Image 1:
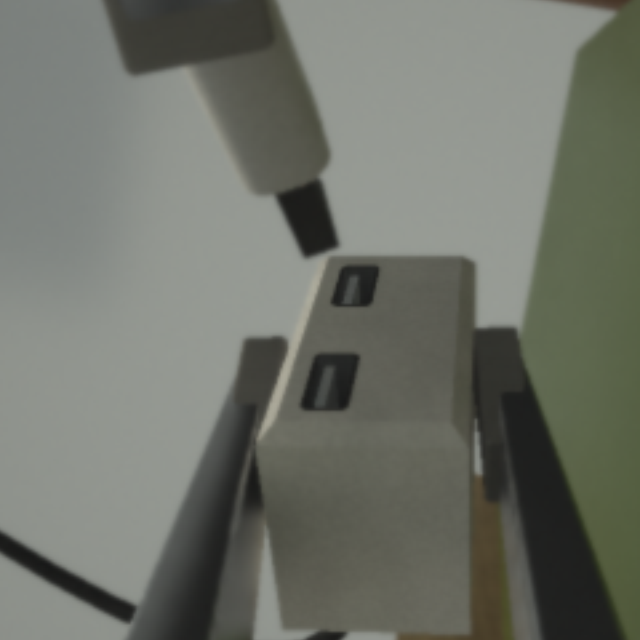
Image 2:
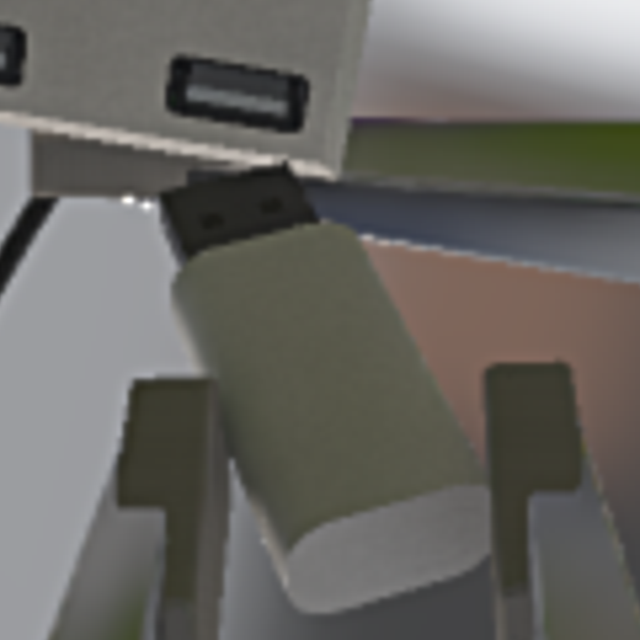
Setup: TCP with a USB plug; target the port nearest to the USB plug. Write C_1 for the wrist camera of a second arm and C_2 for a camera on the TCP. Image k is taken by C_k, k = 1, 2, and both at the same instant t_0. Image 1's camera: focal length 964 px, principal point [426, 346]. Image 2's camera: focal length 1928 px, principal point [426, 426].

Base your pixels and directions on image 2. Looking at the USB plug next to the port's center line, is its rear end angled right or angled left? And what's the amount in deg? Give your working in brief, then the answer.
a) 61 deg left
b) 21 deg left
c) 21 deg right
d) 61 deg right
Tip at [225, 194]
30 mm back along its center line: [335, 424]
If it were straight, that would be at [204, 362]
The difference has a component of 139.4 px right
At about 13.2 px/mm, that's 139.4 / 13.2 = 10.6 mm
Its rear end leans asin(10.6 / 30) = 21° that way, so its tip points left
Answer: c
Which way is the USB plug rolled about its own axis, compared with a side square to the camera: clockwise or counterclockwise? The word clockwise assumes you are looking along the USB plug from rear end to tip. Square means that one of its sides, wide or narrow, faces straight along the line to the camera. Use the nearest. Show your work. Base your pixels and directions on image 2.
Across its tip, its midline runs from [158, 210] to [290, 178]
Square to the camera, that would run from [162, 223] to [287, 165]
So it's rolled about 15° clockwise
Answer: Clockwise
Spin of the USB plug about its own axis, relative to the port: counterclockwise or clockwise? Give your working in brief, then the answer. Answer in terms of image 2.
Across its tip, its midline runs from [158, 210] to [290, 178]
Matched to the port, that would run from [159, 196] to [289, 192]
So it's rolled about 15° counterclockwise
Answer: Counterclockwise
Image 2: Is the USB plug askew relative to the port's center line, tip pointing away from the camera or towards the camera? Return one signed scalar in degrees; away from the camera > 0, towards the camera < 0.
-11
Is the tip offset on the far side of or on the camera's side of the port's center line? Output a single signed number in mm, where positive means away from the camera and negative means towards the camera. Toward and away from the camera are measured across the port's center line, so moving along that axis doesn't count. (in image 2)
0.2
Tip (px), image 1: [314, 221]
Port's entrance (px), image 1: [330, 380]
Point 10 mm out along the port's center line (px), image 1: [324, 315]
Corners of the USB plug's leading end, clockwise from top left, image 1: [289, 196], [323, 184], [341, 248], [304, 261]
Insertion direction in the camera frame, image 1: [0.03, 0.86, 0.52]
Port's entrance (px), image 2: [237, 94]
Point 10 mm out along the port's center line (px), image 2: [232, 134]
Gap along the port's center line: 22.9 mm
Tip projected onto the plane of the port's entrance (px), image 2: [236, 96]
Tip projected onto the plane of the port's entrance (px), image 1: [329, 380]
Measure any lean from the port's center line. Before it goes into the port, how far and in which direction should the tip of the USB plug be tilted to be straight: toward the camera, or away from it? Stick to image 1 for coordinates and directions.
19° toward the camera
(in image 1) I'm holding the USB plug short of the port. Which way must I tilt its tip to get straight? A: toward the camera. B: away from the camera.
A
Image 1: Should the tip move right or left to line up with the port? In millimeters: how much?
Right, 0.2 mm
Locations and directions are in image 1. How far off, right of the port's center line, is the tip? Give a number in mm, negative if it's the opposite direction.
-0.2
